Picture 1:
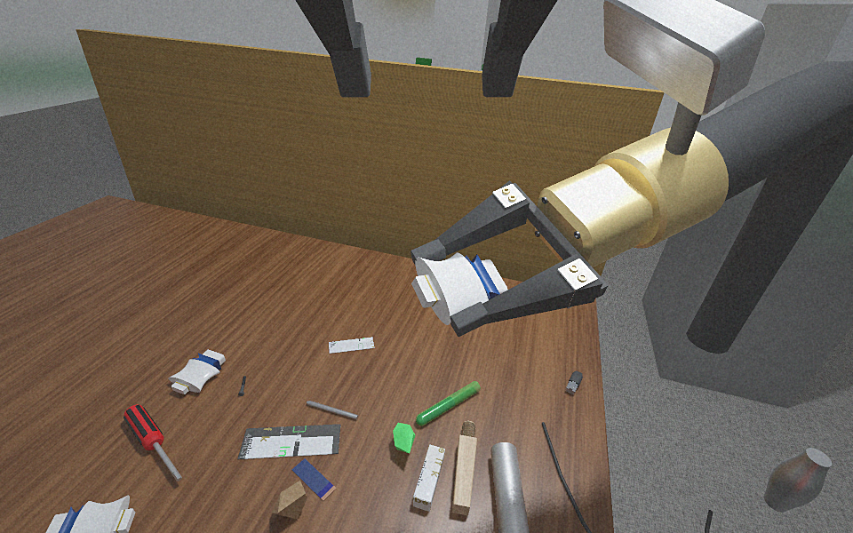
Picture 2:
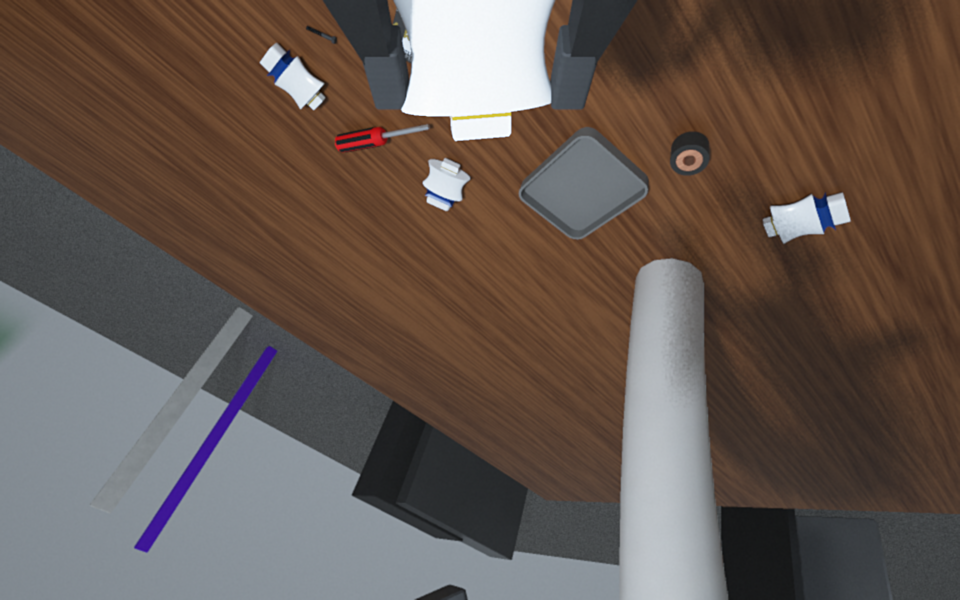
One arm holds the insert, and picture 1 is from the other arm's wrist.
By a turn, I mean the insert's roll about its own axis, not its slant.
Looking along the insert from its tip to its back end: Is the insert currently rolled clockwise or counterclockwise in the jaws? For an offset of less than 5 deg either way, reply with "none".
clockwise
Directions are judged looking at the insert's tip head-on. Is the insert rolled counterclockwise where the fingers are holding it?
no
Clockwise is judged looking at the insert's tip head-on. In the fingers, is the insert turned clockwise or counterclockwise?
clockwise
